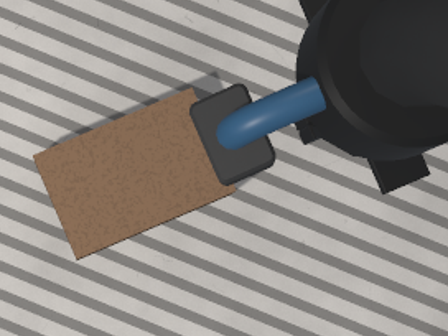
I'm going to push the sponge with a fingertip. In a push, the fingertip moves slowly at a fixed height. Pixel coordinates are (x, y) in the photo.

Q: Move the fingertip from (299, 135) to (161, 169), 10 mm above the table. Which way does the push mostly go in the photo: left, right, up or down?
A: left

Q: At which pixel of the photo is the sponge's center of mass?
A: (133, 175)

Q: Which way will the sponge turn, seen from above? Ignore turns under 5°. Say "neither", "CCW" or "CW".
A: neither
